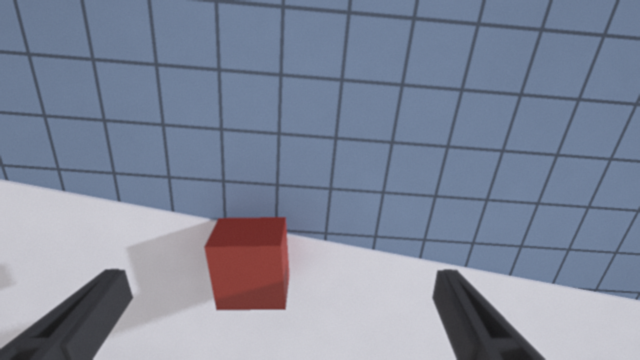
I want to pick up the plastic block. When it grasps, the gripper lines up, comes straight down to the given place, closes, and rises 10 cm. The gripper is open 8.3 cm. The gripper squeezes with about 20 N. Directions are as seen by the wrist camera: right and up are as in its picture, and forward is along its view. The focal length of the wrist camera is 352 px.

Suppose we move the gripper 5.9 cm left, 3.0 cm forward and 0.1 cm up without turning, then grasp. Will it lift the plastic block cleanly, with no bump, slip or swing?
No

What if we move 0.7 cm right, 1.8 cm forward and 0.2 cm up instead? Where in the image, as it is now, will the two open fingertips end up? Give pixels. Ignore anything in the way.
[182, 262] and [439, 262]

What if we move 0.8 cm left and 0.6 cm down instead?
[101, 305] and [405, 306]
